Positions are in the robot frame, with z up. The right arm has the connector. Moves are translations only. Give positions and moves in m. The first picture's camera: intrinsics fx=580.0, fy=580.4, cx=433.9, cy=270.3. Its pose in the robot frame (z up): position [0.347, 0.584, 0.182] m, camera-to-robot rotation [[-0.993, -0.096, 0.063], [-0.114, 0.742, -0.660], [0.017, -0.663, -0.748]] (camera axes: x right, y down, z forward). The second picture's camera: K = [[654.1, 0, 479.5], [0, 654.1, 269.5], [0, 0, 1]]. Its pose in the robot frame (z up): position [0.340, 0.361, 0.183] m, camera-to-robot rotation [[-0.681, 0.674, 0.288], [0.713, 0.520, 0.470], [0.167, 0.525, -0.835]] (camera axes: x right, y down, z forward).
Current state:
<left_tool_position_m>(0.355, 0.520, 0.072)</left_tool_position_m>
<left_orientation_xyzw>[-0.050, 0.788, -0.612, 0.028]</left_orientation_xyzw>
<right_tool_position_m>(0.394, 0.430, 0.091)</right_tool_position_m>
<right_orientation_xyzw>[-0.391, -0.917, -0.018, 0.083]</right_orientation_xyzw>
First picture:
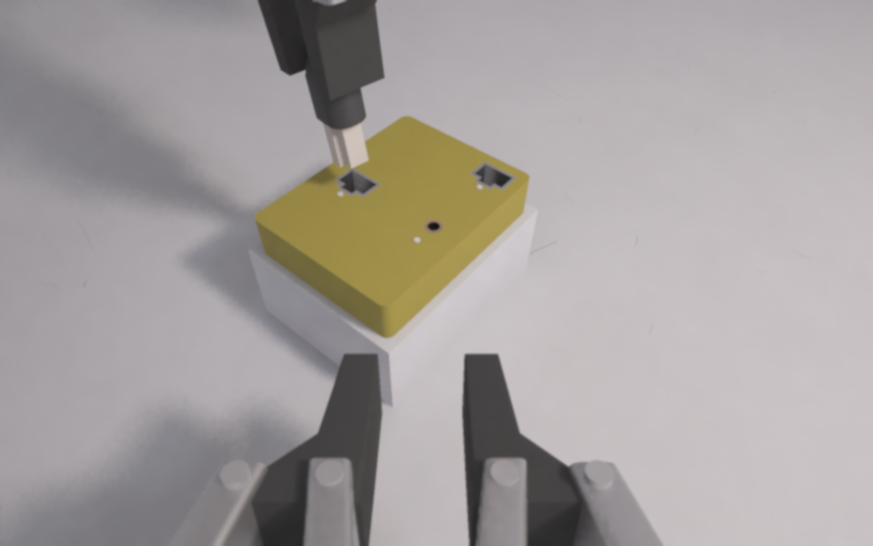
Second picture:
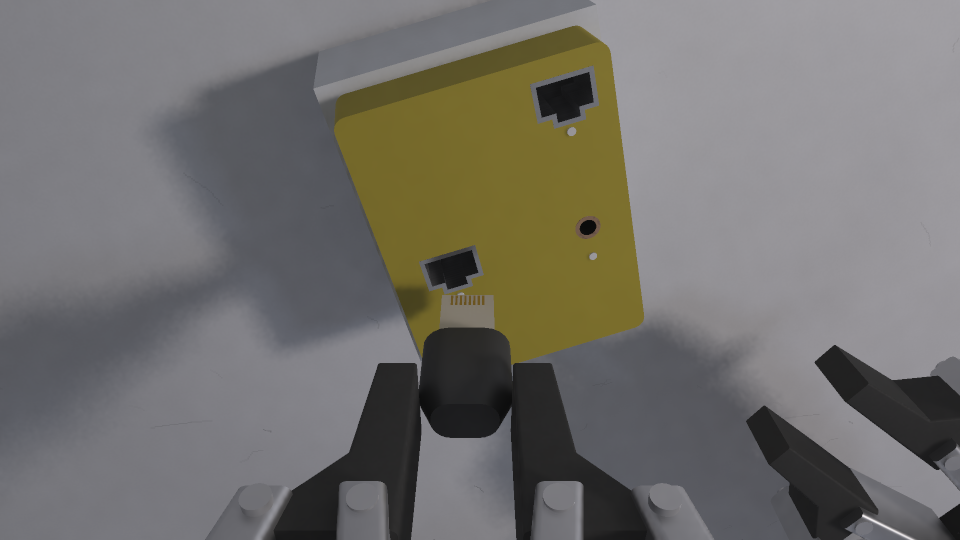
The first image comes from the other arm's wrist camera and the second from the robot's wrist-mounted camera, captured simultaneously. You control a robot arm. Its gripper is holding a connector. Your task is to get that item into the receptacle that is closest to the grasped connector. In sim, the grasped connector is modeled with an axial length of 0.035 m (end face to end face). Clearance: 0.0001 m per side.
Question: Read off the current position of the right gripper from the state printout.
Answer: (0.394, 0.430, 0.091)
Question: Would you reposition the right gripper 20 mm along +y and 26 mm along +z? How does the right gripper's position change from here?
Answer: (0.000, 0.020, 0.026)
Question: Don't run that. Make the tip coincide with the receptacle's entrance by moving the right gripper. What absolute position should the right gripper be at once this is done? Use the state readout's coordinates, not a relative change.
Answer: (0.394, 0.427, 0.078)
